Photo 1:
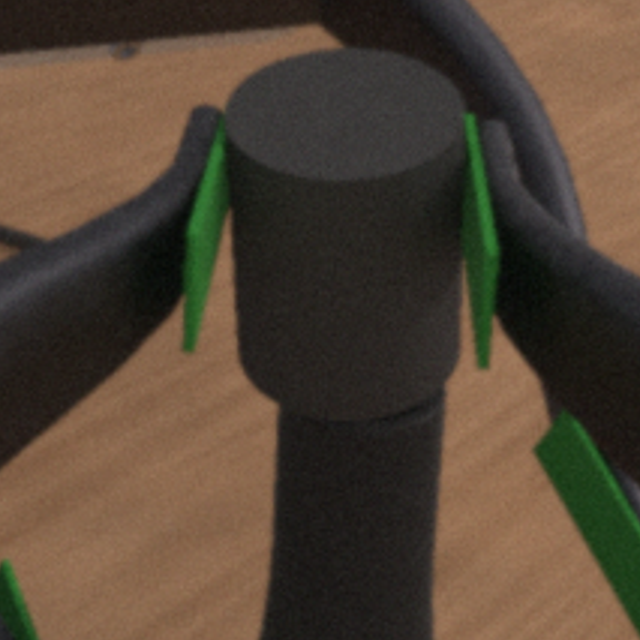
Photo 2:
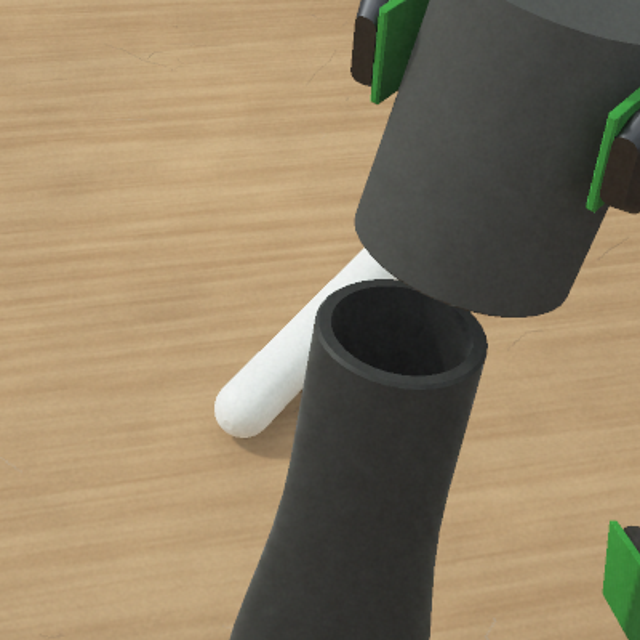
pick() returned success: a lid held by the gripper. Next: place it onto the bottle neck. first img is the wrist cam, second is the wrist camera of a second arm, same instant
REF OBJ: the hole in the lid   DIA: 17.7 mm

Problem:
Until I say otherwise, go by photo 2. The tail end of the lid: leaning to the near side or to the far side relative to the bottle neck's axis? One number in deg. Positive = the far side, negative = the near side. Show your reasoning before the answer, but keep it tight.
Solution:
If it were straight, the lid would be seen about 57° from end-on
It's seen about 64° from end-on
Its tail end leans 64 - 57 = 7° to the far side, so its leading end points to the near side
Answer: 7

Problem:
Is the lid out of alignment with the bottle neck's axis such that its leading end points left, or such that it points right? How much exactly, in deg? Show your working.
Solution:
Leading end at (461, 253)
20 mm back along its center line: (541, 55)
If it were straight, that would be at (510, 57)
The difference has a component of 30.7 px right
At about 11.98 px/mm, that's 30.7 / 11.98 = 2.6 mm
Its tail end leans asin(2.6 / 20) = 7° that way, so its leading end points left
Answer: 7° left

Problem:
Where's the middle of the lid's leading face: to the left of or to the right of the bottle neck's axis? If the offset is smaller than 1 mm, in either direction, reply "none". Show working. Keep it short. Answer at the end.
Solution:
Leading end at (461, 253), bottle neck at (402, 329)
Gap along the axis ≈ 7.1 mm
Pushed straight on, it lands at (446, 314)
Its miss has a component of 39.4 px right
Scale that way ≈ 10.61 px/mm
Offset = 39.4 / 10.61 = 3.7 mm
Answer: right

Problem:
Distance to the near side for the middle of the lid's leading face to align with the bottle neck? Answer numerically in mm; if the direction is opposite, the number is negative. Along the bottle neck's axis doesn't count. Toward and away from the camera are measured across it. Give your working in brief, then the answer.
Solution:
Photo 2: leading end at (461, 253), bottle neck at (402, 329)
Photo 1: leading end at (349, 345), bottle neck at (363, 382)
Let g be the gap along the axis, d the offset away from photo 2's camera, and s the offset to the right in photo 2
s ≈ 3.7 mm
In photo 2 it looks 8.0 mm out along the axis: 0.8 g + 0.6 d - 0.01 s = 8.0
In photo 1 it looks 3.2 mm out along the axis: 0.85 g - 0.47 d - 0.24 s = 3.2
Solving: g = 7.0 mm, d = 4.0 mm
Answer: 4.0
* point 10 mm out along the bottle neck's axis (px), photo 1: (368, 291)
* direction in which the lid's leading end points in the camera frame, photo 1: [0.02, 0.89, 0.46]
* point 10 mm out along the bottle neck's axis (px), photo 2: (422, 241)
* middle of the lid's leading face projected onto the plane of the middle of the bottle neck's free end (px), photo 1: (345, 411)
